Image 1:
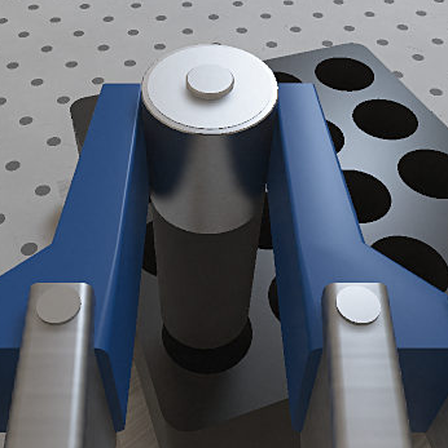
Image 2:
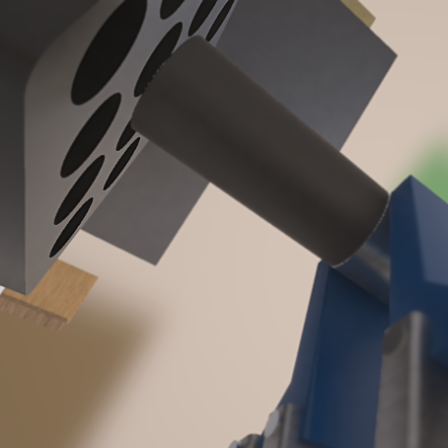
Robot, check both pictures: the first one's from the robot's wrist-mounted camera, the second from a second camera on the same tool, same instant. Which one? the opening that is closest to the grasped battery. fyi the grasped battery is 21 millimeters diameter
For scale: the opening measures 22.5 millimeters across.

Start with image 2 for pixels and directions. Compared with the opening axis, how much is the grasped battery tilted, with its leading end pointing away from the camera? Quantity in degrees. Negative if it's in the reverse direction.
3
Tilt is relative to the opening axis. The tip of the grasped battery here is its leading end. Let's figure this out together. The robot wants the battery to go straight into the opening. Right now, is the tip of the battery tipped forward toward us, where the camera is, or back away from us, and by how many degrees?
Back away from us, 3 degrees.
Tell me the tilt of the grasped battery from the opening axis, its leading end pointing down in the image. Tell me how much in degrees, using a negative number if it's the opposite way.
-3
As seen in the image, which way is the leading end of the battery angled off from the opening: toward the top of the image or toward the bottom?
top
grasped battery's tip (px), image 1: [204, 307]
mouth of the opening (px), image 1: [207, 331]
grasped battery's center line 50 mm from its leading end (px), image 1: [207, 170]
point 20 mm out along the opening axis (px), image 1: [207, 284]
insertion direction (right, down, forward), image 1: [0.00, 0.73, 0.69]
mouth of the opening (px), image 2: [111, 50]
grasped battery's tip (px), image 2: [165, 81]
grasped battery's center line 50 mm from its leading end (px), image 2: [372, 238]
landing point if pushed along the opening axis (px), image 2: [114, 46]
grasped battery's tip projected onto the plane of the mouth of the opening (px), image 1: [204, 328]
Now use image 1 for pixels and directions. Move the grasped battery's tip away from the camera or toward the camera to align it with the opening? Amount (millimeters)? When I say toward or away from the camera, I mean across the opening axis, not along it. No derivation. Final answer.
toward, 1.0 mm
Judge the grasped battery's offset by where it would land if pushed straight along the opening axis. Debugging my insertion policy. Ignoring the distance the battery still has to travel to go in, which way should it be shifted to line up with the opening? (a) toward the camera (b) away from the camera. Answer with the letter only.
a
